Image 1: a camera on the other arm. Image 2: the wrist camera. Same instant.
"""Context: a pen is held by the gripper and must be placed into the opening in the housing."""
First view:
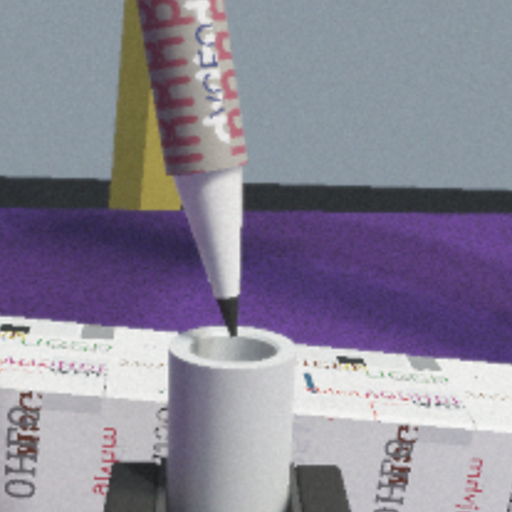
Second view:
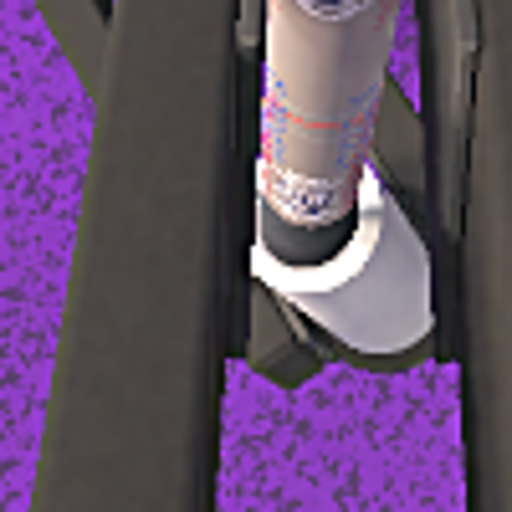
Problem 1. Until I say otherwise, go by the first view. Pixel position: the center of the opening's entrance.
(232, 346)
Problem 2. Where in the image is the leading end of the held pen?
(233, 336)
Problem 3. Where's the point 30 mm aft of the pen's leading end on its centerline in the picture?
(182, 15)
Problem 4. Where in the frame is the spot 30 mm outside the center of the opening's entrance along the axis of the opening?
(244, 24)
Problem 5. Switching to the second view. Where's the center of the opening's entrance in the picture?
(307, 215)
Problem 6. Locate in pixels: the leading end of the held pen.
(307, 217)
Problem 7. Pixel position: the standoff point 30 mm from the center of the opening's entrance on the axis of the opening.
(229, 139)
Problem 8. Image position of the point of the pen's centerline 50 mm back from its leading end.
(326, 63)
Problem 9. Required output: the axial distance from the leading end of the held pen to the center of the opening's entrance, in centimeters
0.09 cm
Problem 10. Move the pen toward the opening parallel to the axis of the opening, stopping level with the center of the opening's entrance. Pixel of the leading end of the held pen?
(309, 219)
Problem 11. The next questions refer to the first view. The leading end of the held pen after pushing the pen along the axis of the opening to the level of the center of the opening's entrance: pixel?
(233, 345)
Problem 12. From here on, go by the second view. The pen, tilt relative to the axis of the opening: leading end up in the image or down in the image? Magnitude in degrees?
down, 0.9°
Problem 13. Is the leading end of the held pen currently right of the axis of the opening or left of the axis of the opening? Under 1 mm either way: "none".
none
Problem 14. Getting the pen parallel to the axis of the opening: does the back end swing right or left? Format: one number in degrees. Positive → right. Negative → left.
-12.3
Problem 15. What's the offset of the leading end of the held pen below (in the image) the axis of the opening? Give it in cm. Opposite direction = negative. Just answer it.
+0.03
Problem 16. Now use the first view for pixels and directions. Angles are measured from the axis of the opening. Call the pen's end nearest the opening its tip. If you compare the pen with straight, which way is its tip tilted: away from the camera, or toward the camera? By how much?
Toward the camera, 5.9 degrees
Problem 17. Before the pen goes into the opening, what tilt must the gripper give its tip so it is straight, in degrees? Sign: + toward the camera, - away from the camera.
-5.9°
